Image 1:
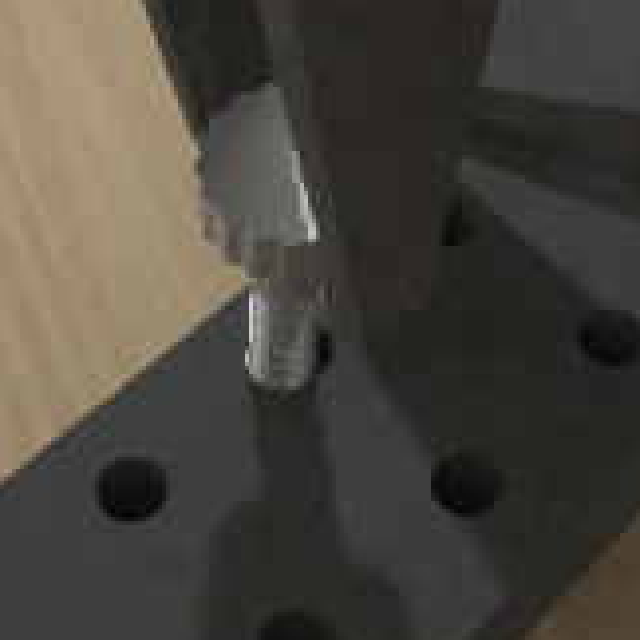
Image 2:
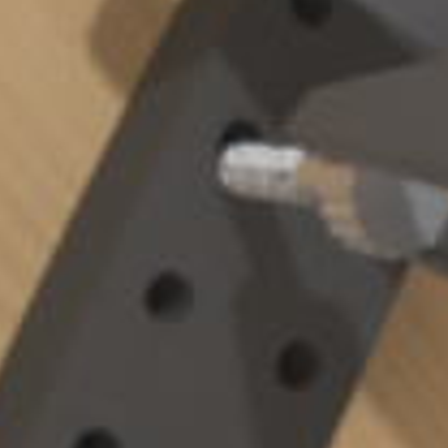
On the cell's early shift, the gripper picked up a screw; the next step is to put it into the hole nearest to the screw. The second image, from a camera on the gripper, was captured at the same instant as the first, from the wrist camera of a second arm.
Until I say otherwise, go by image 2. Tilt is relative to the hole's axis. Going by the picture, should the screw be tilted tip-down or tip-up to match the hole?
tip-down
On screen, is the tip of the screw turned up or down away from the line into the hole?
up
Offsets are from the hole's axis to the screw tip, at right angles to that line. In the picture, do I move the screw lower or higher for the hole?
Move it higher in the picture.
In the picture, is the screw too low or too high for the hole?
It's too low in the picture.
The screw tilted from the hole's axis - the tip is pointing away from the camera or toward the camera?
toward
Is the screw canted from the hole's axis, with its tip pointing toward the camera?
yes
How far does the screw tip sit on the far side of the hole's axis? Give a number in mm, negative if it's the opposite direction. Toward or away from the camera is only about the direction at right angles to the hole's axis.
-0.9
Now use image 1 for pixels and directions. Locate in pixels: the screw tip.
(281, 362)
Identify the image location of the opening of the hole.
(299, 347)
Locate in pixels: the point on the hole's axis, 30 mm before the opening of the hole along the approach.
(286, 184)
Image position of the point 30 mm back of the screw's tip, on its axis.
(292, 213)
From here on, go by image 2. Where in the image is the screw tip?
(241, 168)
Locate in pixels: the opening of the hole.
(241, 145)
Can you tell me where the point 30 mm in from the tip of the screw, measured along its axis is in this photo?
(364, 183)
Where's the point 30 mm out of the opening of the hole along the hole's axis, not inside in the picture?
(344, 148)
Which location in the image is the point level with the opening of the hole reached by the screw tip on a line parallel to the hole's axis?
(235, 168)
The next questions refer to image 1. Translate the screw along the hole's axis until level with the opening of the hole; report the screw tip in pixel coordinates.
(282, 370)
